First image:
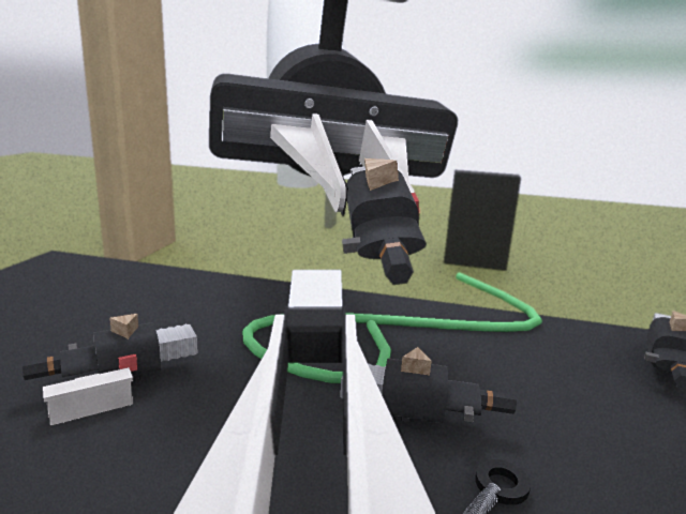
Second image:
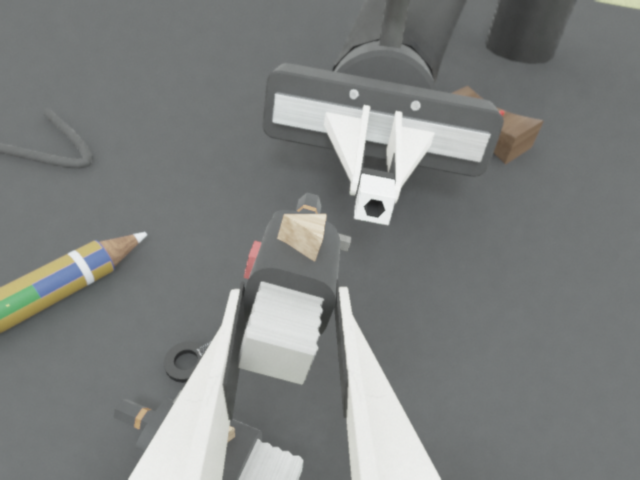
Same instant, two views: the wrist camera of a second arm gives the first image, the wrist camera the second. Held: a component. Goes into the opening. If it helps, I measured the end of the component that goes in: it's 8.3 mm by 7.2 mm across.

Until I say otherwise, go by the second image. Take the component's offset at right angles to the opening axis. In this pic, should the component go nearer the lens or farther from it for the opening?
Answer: Farther

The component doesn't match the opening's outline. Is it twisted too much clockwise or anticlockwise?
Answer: clockwise

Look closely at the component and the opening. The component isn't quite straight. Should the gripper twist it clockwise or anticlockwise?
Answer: anticlockwise

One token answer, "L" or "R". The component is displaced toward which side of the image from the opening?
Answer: L

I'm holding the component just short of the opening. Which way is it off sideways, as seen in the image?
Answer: Left.

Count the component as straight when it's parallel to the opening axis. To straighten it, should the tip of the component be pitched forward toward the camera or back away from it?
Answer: The tip should be pitched back away from the camera.

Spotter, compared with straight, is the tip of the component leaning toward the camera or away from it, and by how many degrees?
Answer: Toward the camera, 1.8°

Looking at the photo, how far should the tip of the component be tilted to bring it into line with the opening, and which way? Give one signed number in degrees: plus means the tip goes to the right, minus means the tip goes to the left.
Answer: 2.1°

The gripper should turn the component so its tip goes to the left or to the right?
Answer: So the tip goes to the right.
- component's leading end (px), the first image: (399, 274)
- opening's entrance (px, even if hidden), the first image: (317, 287)
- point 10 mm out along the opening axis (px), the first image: (318, 266)
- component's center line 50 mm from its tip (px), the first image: (378, 201)
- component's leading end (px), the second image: (310, 202)
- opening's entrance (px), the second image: (374, 208)
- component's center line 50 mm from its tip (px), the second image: (291, 289)
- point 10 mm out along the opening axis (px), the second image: (374, 221)
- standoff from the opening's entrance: 5.5 mm
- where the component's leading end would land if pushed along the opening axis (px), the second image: (312, 195)
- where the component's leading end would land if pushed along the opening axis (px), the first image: (402, 285)

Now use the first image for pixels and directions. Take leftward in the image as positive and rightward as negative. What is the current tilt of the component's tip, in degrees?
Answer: -2.3°

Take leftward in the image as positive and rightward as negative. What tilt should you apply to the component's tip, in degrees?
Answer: 2.3°
